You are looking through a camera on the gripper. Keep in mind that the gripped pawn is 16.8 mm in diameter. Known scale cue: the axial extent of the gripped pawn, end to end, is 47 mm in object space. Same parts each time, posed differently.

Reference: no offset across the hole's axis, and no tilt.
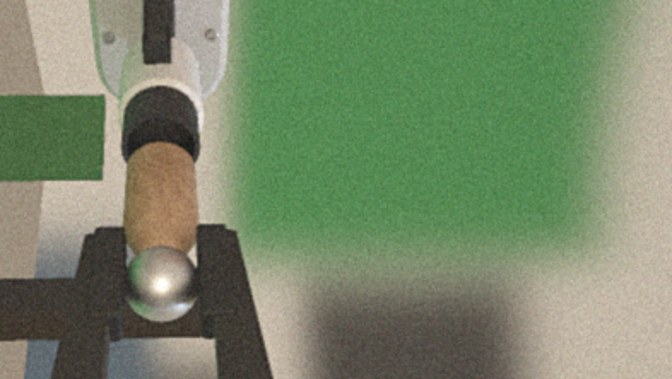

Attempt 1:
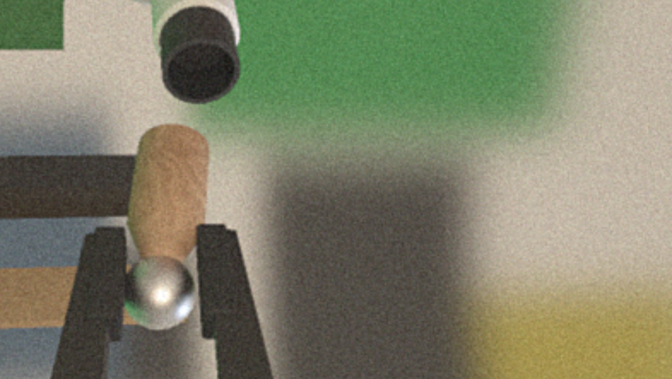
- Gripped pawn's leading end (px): [174, 148]

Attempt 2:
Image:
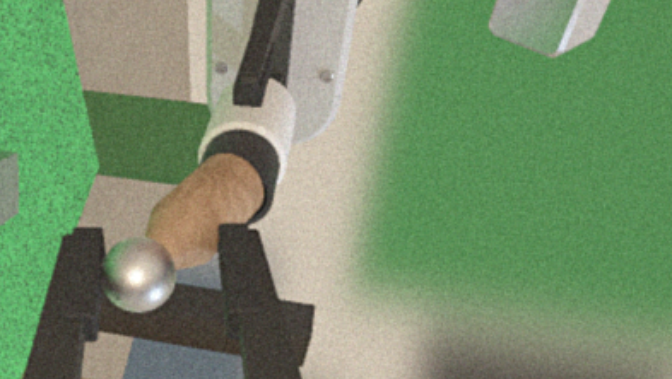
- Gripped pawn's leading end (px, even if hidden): [232, 184]

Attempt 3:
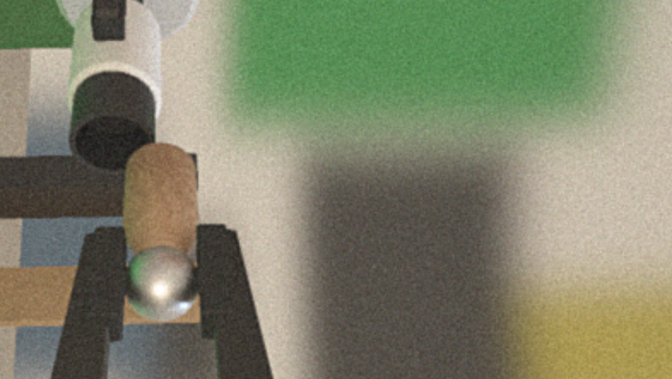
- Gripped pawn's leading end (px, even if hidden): [160, 171]
